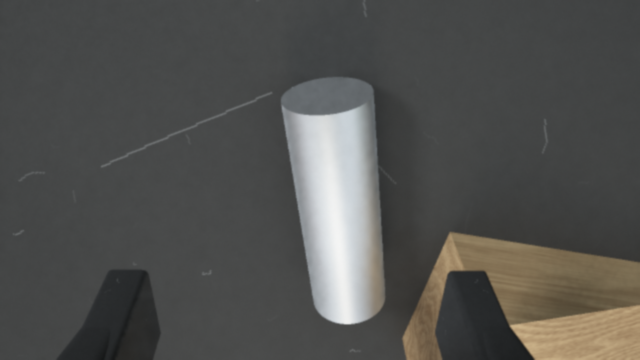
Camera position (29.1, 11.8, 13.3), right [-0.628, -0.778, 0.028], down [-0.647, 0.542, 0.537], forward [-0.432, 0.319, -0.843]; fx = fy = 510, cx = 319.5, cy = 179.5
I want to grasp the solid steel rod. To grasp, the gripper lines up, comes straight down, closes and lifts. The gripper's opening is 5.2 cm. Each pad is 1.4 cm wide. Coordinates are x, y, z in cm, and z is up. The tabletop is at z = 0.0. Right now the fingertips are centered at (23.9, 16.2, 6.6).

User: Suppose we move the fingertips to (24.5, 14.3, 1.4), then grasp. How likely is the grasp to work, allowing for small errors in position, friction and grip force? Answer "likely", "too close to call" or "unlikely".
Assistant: too close to call
